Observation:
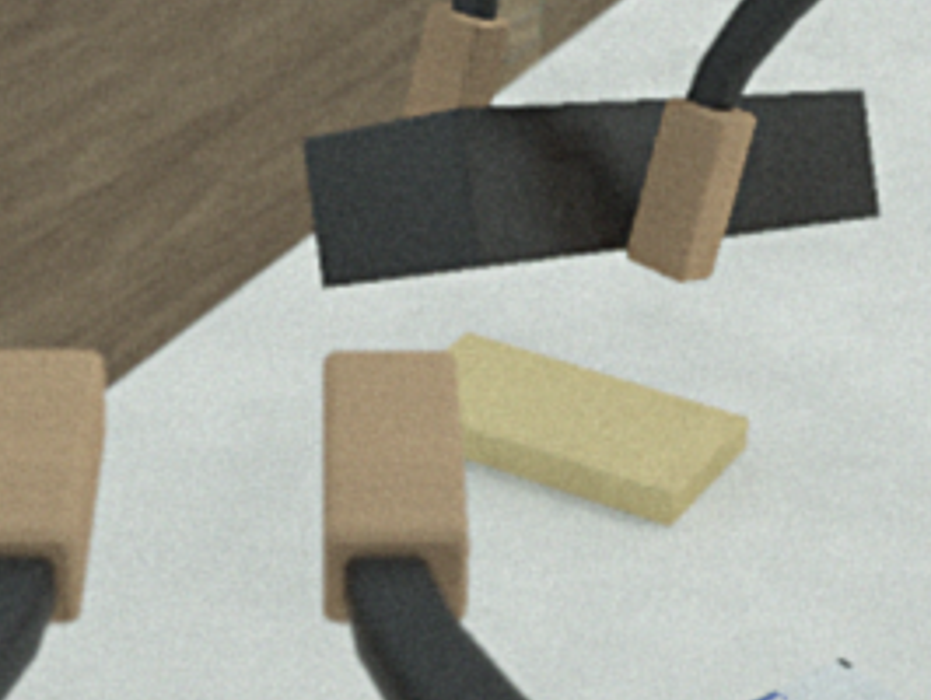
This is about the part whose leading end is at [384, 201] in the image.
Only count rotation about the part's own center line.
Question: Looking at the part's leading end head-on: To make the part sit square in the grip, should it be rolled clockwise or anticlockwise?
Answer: clockwise

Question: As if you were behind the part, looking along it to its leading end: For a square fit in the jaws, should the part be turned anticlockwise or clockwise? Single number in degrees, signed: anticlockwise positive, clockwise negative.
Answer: 27

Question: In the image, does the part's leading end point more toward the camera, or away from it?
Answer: toward

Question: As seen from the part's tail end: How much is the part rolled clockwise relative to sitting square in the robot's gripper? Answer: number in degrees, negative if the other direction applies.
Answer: 27

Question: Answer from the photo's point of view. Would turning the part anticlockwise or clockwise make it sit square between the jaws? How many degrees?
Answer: clockwise, 27°
